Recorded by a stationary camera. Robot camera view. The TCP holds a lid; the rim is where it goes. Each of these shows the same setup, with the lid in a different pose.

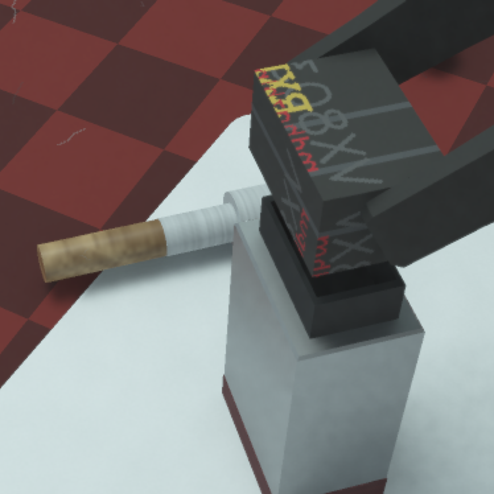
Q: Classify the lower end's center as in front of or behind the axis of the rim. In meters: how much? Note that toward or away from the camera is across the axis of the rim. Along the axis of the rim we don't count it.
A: 0.0000 m
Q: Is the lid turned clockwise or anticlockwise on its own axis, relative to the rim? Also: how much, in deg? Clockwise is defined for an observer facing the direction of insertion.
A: 0°
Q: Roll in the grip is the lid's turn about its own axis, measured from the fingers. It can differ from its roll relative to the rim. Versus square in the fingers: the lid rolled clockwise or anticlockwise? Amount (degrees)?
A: 0°
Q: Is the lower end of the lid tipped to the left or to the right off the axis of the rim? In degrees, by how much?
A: 0°
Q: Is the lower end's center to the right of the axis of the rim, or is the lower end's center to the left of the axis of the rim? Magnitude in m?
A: 0.0000 m
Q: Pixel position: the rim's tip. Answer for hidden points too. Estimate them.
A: [331, 239]
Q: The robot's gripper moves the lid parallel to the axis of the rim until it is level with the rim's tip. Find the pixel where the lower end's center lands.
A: [331, 239]
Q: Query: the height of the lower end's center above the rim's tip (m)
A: 0.0107 m

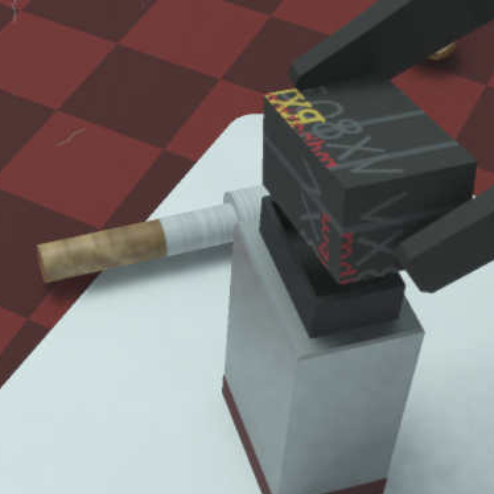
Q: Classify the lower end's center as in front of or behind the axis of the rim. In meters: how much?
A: In front, 0.0064 m
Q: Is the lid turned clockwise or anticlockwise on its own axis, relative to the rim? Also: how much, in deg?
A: Anticlockwise, 2°
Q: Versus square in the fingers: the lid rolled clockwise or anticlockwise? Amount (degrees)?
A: Clockwise, 5°
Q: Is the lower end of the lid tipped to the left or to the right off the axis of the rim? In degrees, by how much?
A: Right, 5°
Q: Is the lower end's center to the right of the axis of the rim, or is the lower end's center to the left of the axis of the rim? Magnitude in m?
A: Right, 0.0040 m
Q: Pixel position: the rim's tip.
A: [331, 239]
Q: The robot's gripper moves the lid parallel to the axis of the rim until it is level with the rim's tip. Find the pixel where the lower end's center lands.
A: [349, 268]
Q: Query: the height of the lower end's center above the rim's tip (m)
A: 0.0124 m

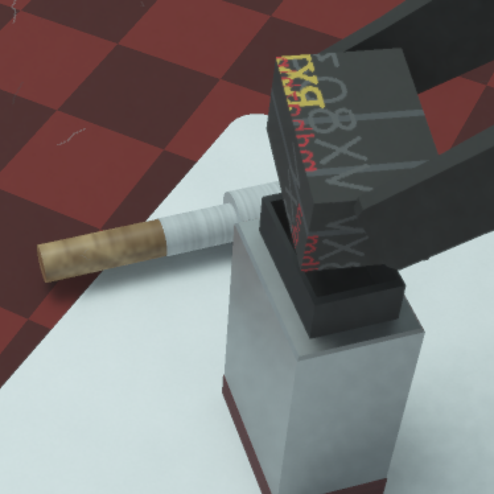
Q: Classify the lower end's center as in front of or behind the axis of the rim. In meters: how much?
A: Behind, 0.0022 m
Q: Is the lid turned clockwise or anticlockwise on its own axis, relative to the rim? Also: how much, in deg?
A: Clockwise, 9°
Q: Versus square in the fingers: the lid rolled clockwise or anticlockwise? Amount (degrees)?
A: 0°
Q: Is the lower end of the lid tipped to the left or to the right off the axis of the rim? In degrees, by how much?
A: Left, 2°
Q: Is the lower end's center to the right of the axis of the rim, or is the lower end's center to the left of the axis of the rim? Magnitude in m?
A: Right, 0.0008 m
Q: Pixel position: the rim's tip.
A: [331, 239]
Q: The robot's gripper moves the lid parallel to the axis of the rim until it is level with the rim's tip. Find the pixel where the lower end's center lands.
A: [337, 231]
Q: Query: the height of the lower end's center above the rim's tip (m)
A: 0.0100 m

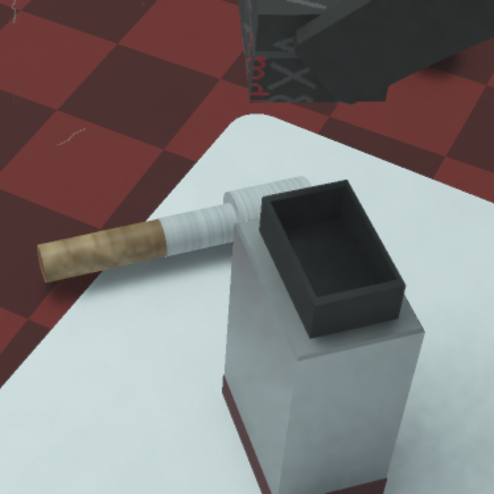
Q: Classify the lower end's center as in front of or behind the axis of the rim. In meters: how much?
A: Behind, 0.0161 m
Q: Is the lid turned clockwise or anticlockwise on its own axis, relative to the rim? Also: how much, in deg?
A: Clockwise, 14°
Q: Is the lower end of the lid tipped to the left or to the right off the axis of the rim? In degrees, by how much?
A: Left, 1°
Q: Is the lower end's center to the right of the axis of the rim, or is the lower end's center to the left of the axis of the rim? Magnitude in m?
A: Left, 0.0093 m
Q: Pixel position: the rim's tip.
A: [331, 239]
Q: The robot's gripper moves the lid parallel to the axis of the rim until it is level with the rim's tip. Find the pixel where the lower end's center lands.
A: [291, 174]
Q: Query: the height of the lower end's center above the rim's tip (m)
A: 0.0325 m

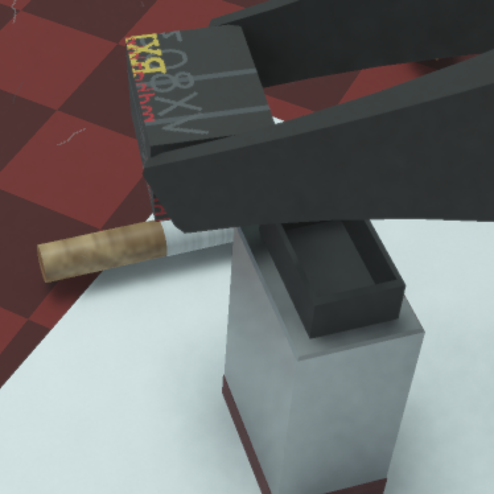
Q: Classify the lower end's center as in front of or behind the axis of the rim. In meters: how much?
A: Behind, 0.0174 m
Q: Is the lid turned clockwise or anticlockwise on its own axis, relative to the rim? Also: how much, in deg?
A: Clockwise, 7°
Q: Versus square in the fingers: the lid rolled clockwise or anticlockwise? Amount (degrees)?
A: Anticlockwise, 26°
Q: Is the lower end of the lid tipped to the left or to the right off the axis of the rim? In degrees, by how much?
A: Right, 3°
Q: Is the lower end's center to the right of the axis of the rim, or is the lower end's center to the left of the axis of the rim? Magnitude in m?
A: Left, 0.0264 m
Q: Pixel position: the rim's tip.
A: [331, 239]
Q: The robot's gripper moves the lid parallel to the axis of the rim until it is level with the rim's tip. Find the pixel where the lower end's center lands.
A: [199, 163]
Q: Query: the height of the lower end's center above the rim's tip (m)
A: 0.0015 m

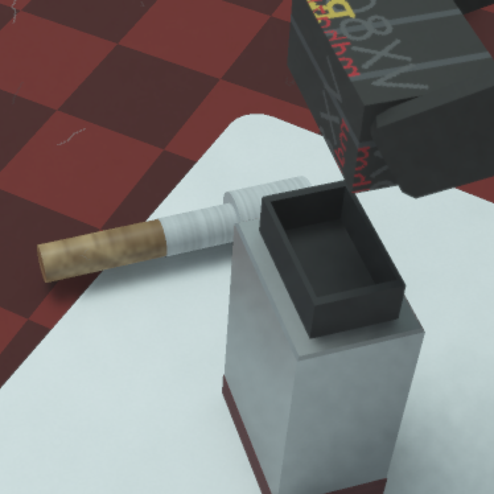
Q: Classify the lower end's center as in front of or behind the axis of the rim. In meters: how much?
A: Behind, 0.0026 m
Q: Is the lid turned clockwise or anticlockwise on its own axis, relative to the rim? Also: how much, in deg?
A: Clockwise, 2°
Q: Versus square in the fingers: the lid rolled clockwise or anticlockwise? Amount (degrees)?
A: Anticlockwise, 17°
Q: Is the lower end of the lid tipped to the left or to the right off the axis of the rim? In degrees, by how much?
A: Right, 1°
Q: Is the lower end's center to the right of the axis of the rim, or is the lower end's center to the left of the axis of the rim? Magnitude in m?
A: Right, 0.0049 m
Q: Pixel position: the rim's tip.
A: [331, 239]
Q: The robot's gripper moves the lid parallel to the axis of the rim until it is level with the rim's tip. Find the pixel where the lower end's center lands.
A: [359, 233]
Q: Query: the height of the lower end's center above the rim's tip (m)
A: 0.0285 m

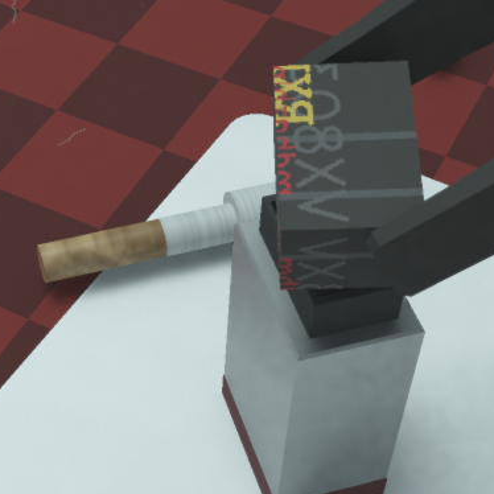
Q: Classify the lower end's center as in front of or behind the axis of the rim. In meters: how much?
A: In front, 0.0040 m
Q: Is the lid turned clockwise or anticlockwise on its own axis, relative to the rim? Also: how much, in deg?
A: Clockwise, 17°
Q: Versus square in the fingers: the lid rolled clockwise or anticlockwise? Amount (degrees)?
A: Clockwise, 18°
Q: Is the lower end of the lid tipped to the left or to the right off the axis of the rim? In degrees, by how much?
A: Right, 2°
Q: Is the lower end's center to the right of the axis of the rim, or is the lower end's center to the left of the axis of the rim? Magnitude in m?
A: Right, 0.0007 m
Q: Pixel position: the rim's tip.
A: [331, 239]
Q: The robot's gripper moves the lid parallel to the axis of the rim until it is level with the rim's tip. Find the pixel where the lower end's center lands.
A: [333, 255]
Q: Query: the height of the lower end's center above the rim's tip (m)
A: 0.0124 m

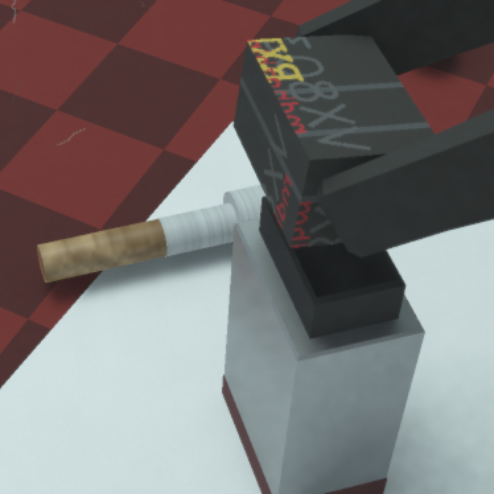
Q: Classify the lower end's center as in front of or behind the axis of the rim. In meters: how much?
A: In front, 0.0018 m
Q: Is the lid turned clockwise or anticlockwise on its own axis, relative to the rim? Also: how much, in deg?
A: Clockwise, 2°
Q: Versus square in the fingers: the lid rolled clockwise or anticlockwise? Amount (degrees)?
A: Anticlockwise, 13°
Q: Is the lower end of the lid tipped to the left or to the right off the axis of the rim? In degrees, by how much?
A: Left, 4°
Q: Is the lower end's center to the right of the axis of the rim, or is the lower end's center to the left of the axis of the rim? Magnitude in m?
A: Left, 0.0035 m
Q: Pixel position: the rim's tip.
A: [331, 239]
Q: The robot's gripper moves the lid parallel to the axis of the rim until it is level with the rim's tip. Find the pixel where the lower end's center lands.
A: [312, 243]
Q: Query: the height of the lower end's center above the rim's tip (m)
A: 0.0162 m
